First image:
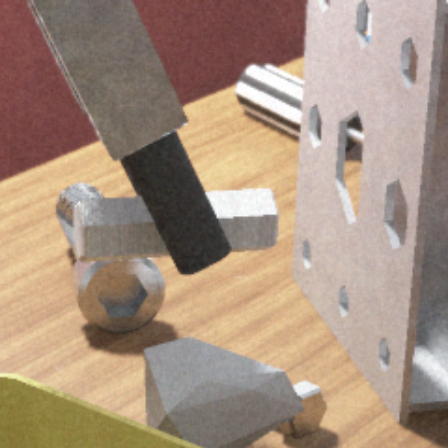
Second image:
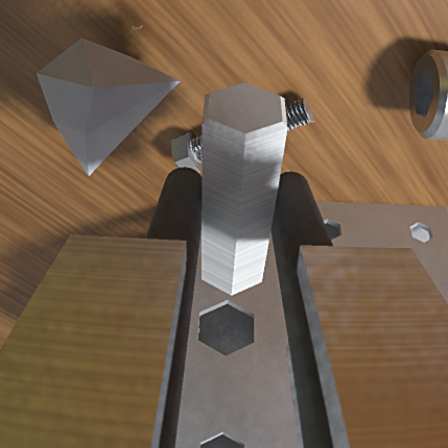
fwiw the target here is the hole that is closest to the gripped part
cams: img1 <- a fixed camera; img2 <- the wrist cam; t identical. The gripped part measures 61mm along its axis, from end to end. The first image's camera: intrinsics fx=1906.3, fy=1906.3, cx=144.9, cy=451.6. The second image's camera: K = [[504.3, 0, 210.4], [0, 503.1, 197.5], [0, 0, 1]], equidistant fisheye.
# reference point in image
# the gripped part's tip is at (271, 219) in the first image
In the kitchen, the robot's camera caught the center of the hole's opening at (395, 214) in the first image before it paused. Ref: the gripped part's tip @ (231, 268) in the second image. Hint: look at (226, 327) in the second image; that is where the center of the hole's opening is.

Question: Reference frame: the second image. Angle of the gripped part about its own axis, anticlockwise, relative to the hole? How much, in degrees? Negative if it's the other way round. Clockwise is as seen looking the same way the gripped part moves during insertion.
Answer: 0
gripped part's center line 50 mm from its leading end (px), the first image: (112, 229)
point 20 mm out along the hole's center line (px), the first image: (334, 218)
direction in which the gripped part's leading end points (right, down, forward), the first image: [0.98, -0.09, 0.20]
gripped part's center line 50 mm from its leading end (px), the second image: (242, 143)
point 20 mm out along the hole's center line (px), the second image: (228, 299)
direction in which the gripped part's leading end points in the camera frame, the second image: [-0.02, 0.67, 0.74]
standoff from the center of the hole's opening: 40.5 mm
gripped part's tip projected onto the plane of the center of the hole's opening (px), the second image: (226, 329)
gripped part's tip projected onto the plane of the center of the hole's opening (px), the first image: (396, 210)
